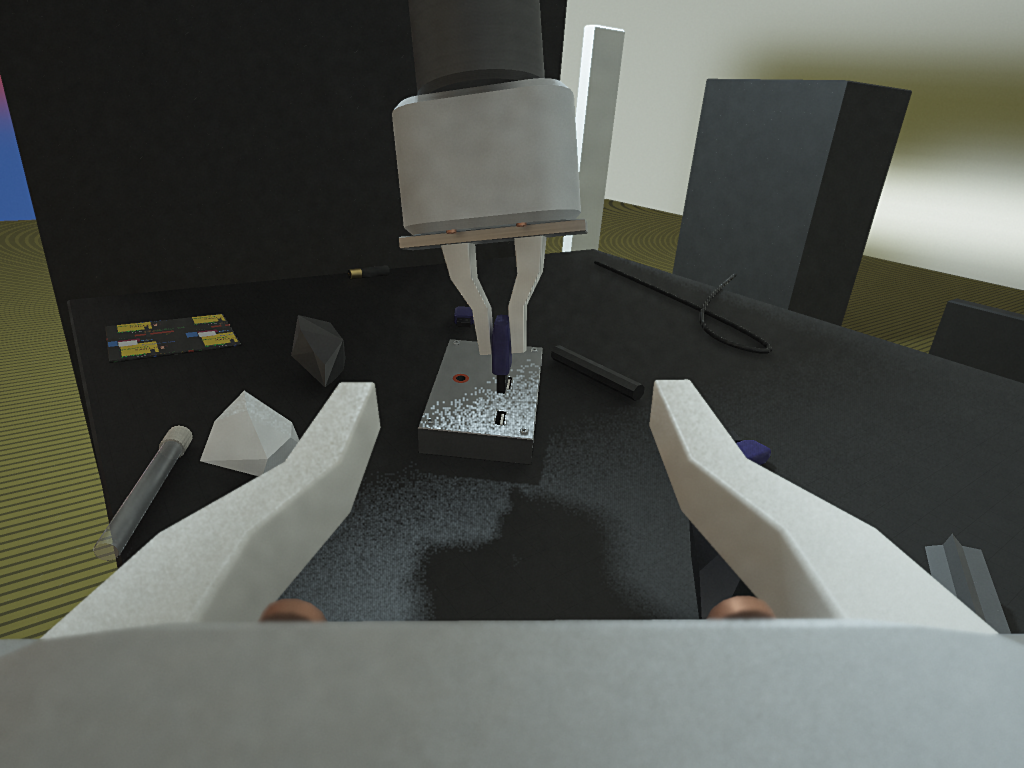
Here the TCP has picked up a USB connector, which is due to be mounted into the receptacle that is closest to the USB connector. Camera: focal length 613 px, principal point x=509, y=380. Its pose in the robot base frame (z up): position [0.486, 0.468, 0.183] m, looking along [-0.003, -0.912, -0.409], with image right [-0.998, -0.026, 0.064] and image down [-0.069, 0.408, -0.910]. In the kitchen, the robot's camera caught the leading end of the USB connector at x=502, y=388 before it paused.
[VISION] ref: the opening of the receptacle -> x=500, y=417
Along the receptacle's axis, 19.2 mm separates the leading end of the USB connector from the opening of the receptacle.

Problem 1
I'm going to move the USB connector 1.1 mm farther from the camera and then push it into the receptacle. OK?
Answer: No. That move goes the wrong way. Swing the USB connector's back end 2.4° right and 5.6° closer to the camera, pivoting on its tip. Twist it 2.0° counterclockwise, as seen from its back end. Shift the USB connector 1.1 mm closer to the camera. Then guide it straight in.

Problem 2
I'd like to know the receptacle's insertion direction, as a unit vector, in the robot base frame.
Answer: [-0.01, -0.17, -0.98]

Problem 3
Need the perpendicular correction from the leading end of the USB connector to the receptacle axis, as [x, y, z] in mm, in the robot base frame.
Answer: [0.1, 1.1, -0.2]

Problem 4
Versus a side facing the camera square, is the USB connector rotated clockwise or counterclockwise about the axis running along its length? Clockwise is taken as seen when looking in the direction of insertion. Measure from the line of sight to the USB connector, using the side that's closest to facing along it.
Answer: clockwise

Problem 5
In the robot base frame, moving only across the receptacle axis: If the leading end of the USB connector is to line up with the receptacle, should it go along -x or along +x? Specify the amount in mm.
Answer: 0.1 mm +x

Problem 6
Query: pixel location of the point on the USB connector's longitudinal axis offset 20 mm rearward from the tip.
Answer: x=502, y=354

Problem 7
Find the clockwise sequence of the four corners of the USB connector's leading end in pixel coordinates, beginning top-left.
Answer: x=499, y=382, x=507, y=383, x=504, y=394, x=496, y=393

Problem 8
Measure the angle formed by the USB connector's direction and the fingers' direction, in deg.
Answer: 20.1

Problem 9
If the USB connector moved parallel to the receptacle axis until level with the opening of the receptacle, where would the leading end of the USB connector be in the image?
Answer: x=500, y=416
